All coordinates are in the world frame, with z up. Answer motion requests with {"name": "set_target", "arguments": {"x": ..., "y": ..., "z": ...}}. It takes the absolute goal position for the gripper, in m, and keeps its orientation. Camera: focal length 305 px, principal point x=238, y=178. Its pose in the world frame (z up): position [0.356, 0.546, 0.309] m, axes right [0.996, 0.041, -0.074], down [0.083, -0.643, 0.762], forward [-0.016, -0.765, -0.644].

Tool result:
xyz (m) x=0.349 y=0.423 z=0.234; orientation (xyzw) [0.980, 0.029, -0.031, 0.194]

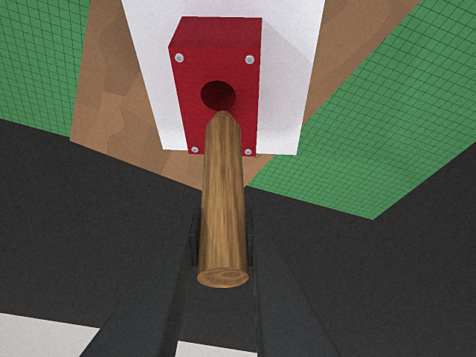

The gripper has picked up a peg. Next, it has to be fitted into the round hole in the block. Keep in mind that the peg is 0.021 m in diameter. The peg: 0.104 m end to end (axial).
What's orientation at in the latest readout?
[0.980, 0.029, -0.031, 0.194]

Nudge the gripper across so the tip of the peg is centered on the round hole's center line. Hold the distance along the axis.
{"name": "set_target", "arguments": {"x": 0.346, "y": 0.436, "z": 0.234}}

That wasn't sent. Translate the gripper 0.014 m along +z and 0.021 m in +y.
{"name": "set_target", "arguments": {"x": 0.349, "y": 0.444, "z": 0.248}}
